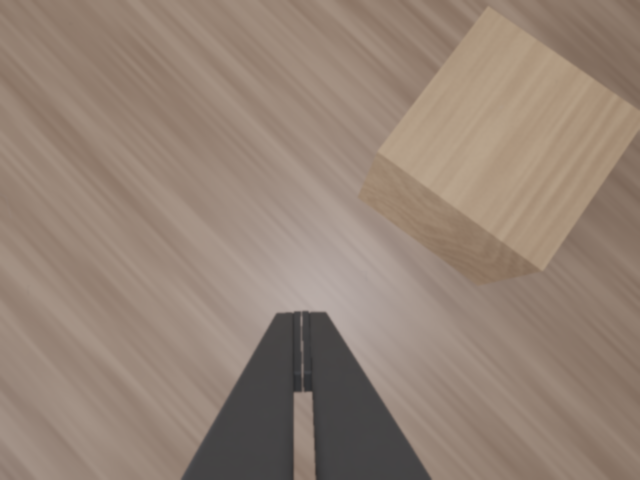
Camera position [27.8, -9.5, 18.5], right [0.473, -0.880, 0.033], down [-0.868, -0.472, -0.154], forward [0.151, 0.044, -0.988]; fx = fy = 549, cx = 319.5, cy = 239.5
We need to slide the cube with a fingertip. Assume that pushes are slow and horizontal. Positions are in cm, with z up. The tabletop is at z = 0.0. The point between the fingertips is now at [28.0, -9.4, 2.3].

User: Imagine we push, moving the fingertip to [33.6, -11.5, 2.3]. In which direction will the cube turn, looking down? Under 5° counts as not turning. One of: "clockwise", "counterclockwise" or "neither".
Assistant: neither

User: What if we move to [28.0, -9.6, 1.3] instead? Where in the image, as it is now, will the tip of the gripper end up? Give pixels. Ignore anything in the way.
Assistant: [307, 322]

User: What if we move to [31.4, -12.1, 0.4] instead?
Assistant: [423, 268]
